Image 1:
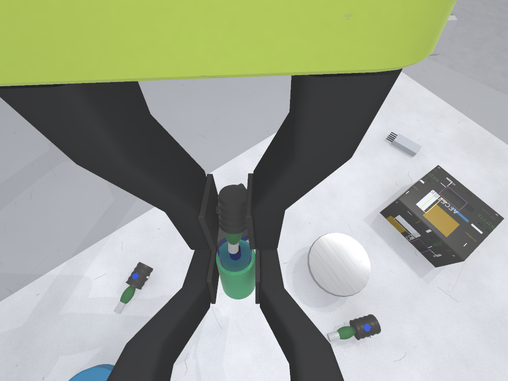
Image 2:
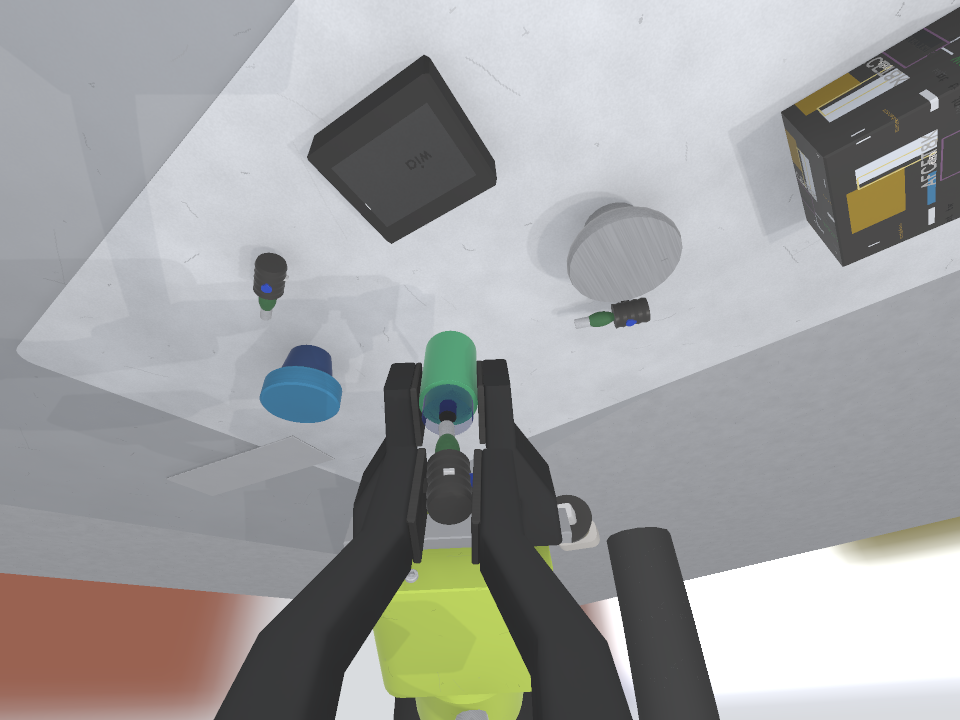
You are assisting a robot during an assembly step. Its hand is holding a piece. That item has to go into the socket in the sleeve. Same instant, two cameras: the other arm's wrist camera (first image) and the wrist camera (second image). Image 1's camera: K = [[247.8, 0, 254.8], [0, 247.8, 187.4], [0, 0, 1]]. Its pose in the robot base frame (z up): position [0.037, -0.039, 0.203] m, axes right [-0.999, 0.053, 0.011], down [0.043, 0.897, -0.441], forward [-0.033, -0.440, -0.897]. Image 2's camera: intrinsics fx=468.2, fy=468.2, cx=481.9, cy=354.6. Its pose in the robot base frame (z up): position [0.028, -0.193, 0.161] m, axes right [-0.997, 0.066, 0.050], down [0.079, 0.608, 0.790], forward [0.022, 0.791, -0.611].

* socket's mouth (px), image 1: x=234, y=249
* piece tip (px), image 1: x=233, y=249
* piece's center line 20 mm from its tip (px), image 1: x=233, y=220
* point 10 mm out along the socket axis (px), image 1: x=233, y=237
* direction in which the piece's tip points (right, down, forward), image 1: [-0.07, 0.77, 0.64]
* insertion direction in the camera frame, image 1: [0.01, 0.70, 0.72]
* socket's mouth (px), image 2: x=447, y=417
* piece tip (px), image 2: x=446, y=426
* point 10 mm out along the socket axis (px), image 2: x=446, y=439
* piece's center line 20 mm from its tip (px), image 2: x=448, y=470
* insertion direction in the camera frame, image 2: [-0.03, -0.56, 0.83]
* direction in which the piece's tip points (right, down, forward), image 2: [-0.10, -0.47, 0.88]
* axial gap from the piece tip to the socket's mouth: 2.3 mm
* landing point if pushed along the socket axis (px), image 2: x=446, y=421
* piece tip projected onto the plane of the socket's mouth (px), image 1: x=233, y=252
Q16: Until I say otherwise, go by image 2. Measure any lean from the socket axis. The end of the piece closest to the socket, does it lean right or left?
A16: It leans left.
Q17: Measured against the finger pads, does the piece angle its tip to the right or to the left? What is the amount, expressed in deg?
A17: left, 6.4°
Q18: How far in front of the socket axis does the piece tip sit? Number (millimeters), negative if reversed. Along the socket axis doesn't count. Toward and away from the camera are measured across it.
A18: -1.7
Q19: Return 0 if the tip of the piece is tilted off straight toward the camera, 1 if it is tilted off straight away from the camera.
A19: 1
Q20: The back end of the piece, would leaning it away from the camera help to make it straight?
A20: Yes
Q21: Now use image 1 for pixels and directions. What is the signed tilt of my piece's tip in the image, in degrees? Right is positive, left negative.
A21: -5.1°
